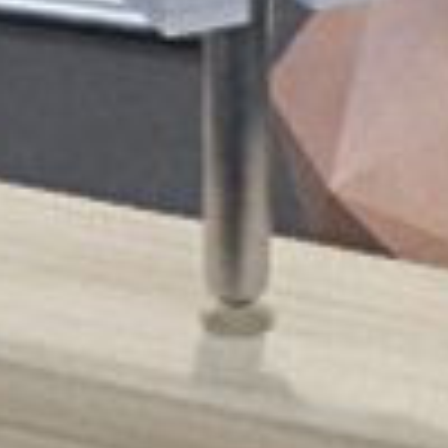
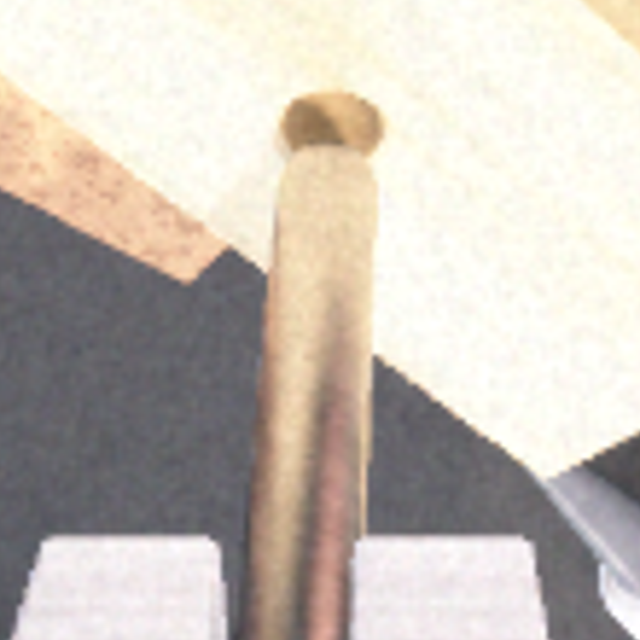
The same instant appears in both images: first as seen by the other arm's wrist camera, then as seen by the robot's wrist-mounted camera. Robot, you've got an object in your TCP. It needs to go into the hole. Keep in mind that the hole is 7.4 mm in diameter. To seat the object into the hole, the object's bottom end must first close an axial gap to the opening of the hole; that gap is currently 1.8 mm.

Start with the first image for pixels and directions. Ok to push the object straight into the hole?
Yes. It's lined up and straight, so slide it straight in.
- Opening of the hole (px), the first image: [237, 318]
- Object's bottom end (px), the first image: [237, 304]
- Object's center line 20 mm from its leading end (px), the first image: [237, 131]
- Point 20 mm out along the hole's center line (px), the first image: [237, 149]
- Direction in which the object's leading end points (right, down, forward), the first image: [-0.02, 0.88, 0.47]
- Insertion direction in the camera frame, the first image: [-0.02, 0.87, 0.49]
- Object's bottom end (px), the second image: [330, 155]
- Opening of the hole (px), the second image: [331, 135]
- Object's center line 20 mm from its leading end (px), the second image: [313, 408]
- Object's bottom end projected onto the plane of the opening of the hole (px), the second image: [331, 135]
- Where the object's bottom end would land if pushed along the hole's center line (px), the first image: [237, 318]
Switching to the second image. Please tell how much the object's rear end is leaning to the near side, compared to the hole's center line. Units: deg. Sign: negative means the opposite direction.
1.2
